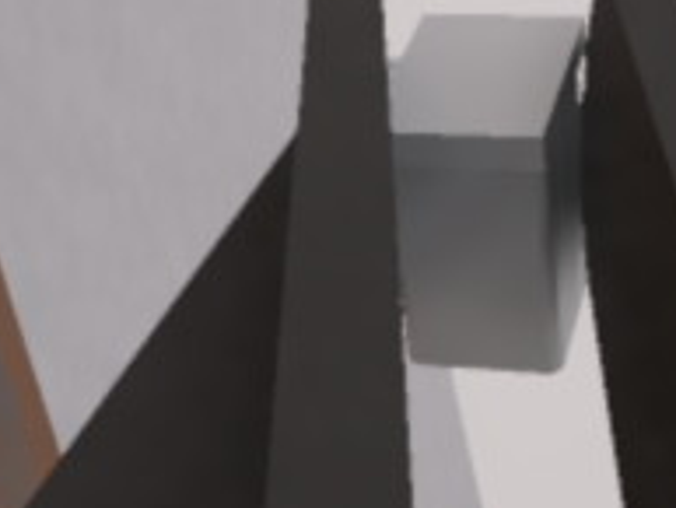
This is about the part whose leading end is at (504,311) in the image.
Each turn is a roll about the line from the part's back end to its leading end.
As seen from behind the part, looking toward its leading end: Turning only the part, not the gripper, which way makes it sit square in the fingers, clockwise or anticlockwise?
anticlockwise
